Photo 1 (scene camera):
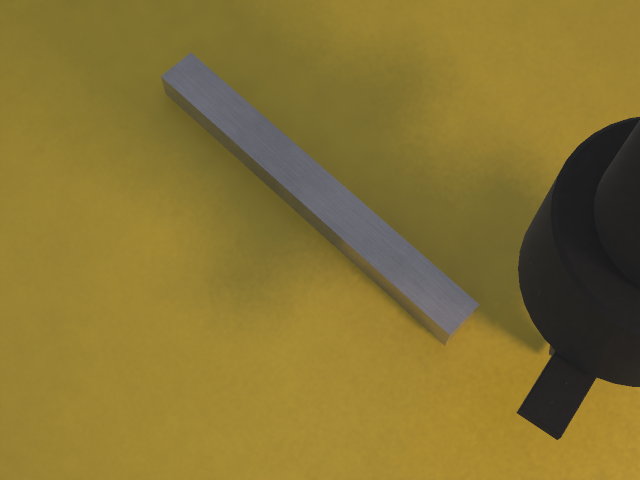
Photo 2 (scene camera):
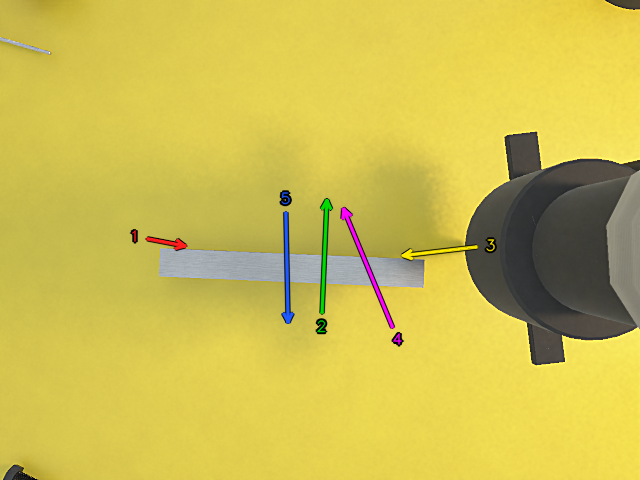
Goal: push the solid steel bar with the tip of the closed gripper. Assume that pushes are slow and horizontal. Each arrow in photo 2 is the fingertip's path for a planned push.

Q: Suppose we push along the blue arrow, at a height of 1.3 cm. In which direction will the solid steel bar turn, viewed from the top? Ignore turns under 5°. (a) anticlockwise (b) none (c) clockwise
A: a
